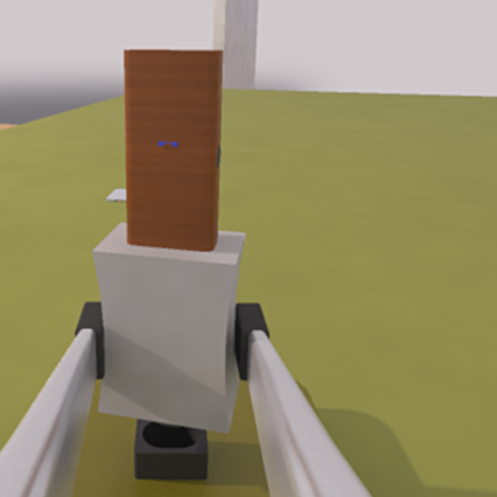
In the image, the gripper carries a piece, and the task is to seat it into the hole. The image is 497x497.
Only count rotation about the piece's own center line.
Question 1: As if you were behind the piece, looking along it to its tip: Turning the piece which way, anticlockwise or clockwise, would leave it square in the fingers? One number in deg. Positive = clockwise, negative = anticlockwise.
-13.0
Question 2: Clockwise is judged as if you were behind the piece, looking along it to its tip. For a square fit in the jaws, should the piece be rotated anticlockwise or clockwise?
anticlockwise
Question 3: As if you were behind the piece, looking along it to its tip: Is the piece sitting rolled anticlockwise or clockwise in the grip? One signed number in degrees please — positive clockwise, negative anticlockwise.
13.0
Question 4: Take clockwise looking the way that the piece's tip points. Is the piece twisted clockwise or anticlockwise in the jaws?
clockwise
